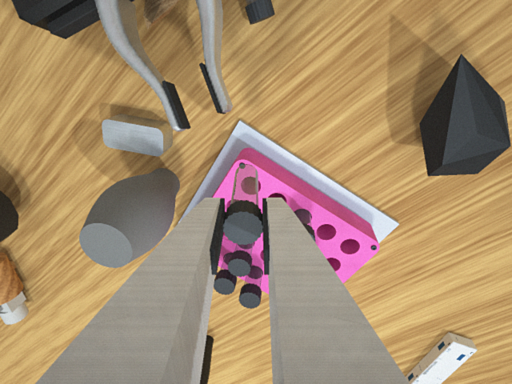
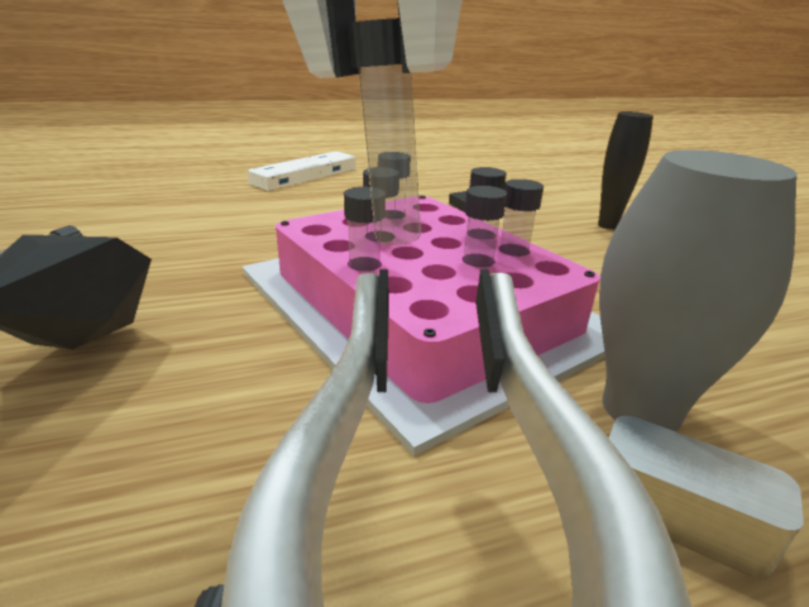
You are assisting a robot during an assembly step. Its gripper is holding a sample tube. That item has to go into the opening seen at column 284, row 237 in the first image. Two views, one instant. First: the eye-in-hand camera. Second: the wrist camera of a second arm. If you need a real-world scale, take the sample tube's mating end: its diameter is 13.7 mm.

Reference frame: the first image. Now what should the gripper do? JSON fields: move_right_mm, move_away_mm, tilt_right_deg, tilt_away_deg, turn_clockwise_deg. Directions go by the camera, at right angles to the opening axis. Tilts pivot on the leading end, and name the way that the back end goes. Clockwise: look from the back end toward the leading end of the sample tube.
{"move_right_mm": 32.7, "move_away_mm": 66.4, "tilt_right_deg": -7, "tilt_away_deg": 0, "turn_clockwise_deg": 0}
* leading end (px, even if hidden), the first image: (246, 174)
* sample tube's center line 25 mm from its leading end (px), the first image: (245, 193)
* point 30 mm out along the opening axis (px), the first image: (283, 261)
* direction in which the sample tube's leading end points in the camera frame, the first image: [0.00, -0.46, 0.89]
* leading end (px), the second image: (398, 238)
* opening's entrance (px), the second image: (407, 252)
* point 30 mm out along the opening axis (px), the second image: (410, 189)
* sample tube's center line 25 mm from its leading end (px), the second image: (391, 153)
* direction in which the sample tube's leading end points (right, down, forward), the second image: [0.07, 0.89, 0.45]
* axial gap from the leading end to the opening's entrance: 37 mm
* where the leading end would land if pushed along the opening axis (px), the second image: (394, 342)
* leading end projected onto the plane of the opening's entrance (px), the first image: (254, 153)
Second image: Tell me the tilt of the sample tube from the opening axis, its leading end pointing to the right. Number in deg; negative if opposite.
6
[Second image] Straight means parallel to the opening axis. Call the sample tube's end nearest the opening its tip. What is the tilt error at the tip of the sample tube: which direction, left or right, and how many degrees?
Right, 6°
